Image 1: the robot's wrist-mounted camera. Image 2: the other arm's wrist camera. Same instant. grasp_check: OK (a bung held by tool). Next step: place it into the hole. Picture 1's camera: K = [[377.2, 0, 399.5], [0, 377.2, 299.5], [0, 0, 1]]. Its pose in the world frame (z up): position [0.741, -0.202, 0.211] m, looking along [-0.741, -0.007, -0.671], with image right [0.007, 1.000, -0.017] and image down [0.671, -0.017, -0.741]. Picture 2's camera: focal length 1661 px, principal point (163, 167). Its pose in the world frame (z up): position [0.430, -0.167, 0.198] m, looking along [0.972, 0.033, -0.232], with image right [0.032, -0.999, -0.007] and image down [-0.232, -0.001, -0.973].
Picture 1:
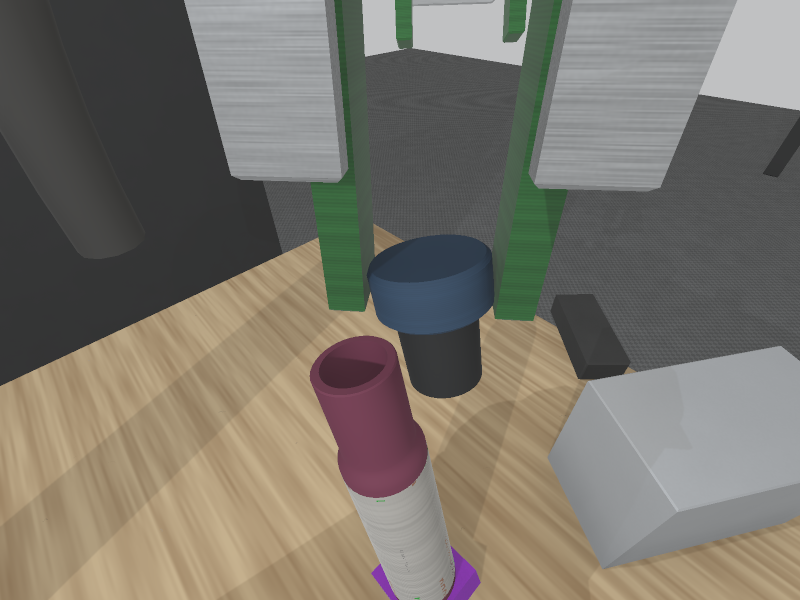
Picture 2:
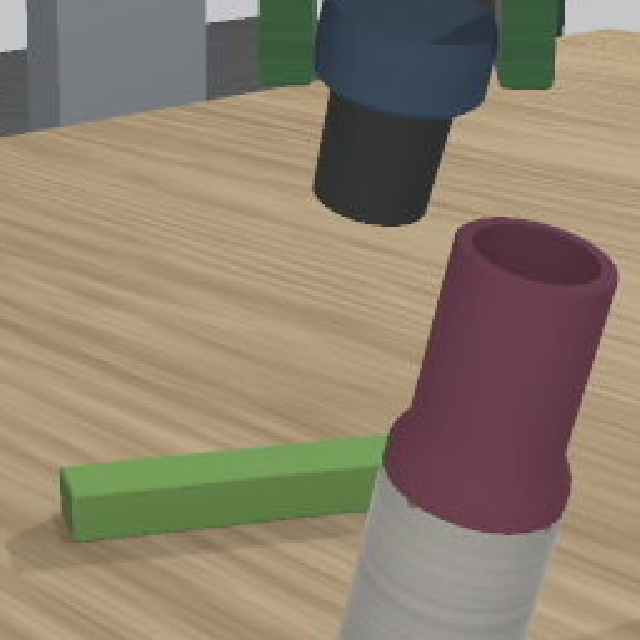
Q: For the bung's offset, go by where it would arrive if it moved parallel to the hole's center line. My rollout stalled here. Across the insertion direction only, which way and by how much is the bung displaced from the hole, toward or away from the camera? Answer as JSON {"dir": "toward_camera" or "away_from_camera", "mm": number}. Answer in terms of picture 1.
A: {"dir": "toward_camera", "mm": 14}
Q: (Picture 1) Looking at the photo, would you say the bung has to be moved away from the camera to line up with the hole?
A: Yes
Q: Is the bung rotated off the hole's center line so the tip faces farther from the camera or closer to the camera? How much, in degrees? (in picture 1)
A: closer, 3°
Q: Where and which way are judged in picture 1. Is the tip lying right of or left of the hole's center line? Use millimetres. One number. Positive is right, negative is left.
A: 23
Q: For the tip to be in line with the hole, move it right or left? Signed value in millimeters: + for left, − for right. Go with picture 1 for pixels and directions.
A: 23
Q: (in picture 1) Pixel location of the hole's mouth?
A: (353, 362)
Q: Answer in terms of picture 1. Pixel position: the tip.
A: (445, 372)
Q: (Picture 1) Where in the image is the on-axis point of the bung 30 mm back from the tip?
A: (428, 263)
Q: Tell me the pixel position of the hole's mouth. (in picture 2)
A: (536, 253)
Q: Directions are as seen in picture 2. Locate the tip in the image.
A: (369, 197)
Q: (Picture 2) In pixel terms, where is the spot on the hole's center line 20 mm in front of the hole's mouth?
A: (570, 134)
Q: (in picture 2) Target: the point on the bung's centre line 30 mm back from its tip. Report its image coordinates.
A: (411, 22)
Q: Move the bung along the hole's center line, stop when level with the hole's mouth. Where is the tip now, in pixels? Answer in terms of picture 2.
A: (368, 200)
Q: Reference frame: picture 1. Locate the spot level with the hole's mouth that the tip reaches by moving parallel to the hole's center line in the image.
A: (445, 374)
